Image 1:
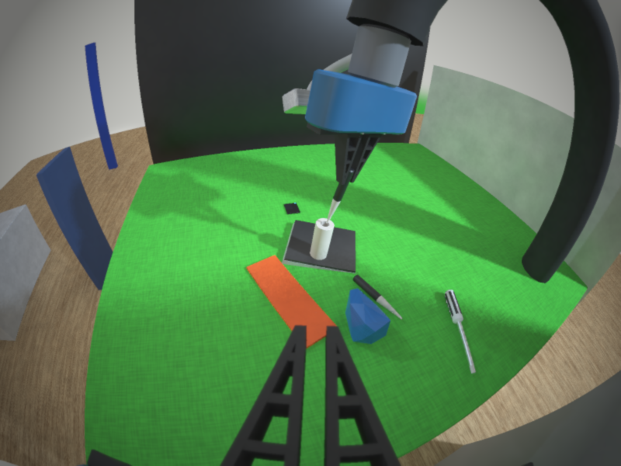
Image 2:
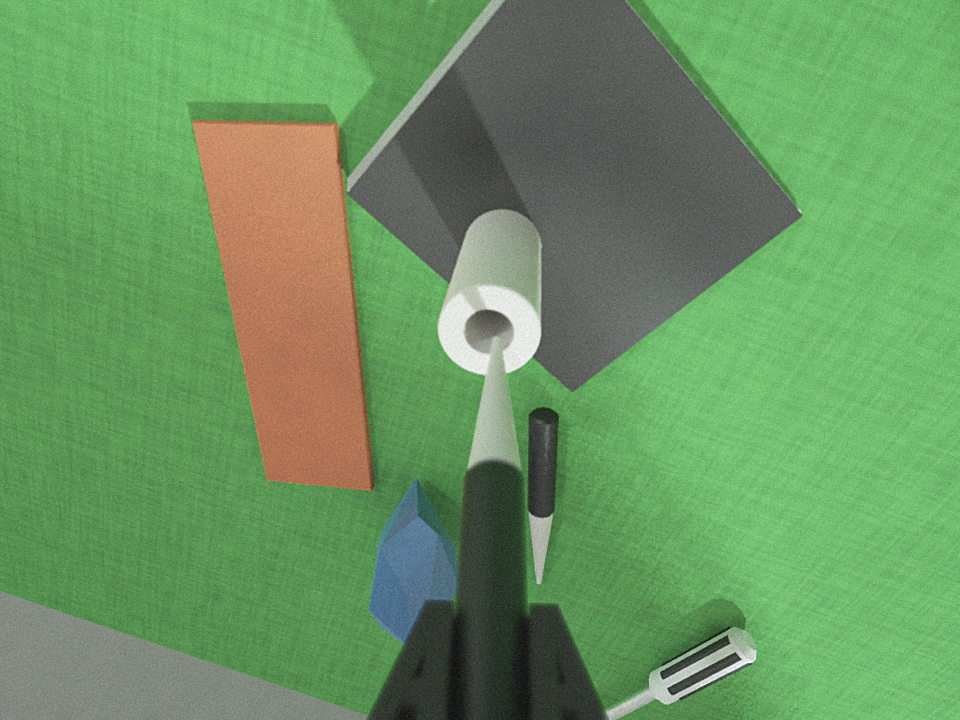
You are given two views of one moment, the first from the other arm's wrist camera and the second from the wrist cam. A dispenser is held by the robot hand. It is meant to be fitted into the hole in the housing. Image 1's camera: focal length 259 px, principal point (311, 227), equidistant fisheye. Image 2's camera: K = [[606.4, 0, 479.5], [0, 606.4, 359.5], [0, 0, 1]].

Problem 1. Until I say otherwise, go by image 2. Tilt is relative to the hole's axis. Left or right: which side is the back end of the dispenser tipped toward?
Right

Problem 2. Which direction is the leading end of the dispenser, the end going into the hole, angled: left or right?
left

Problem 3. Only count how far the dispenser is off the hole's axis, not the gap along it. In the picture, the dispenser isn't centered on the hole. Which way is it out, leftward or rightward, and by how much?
Rightward, 2.2 mm

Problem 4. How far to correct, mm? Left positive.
2.2 mm

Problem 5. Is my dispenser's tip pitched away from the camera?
No.

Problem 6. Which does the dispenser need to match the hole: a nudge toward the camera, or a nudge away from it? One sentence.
It needs a nudge toward the camera.
